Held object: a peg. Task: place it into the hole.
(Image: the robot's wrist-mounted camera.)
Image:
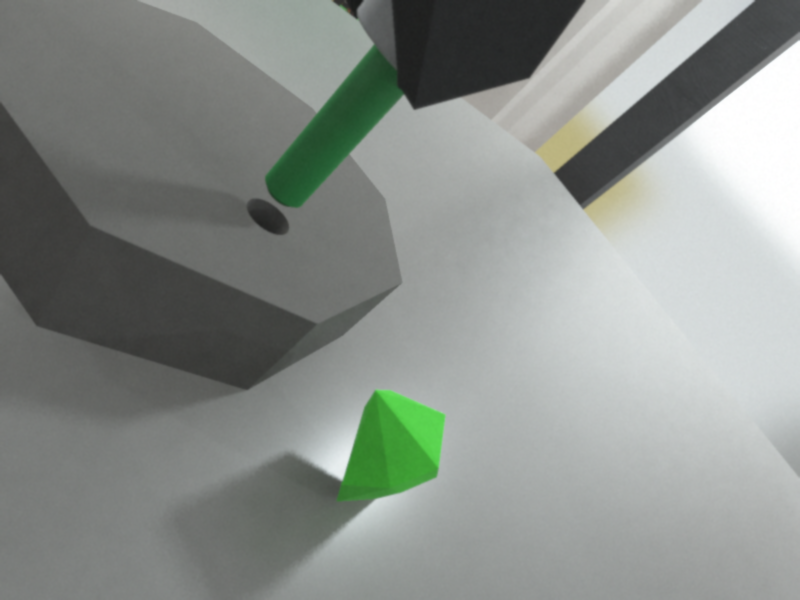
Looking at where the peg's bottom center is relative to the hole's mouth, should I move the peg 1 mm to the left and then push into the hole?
No. That move goes the wrong way. Tilt the peg's top 2° to the left, pivoting on its bottom. Shift the peg 1 mm to the right. Then slide it straight in.
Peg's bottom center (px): (280, 195)
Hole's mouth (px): (268, 216)
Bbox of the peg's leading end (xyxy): [267, 183, 292, 206]
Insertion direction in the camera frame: [-0.67, 0.58, 0.47]
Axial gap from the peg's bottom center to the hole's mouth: 5 mm
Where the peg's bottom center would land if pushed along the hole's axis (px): (264, 214)
